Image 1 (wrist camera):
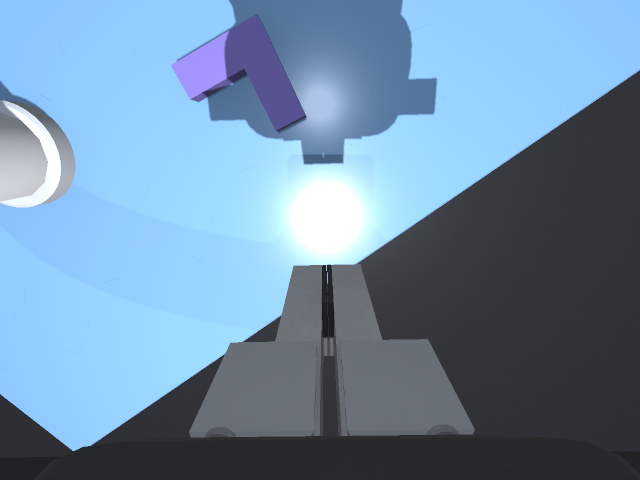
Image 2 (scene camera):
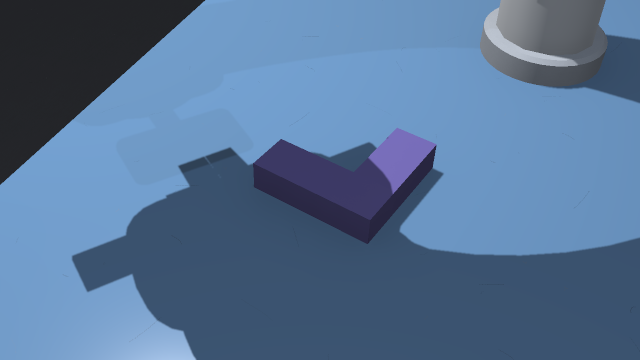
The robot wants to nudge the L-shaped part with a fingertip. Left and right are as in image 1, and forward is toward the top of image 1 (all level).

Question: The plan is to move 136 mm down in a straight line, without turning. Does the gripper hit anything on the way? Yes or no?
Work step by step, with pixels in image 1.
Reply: Path of the gripper's tip: (327, 287) to (325, 216)
Height above the table: 171 mm to 35 mm
Nothing is in the way.
Answer: No
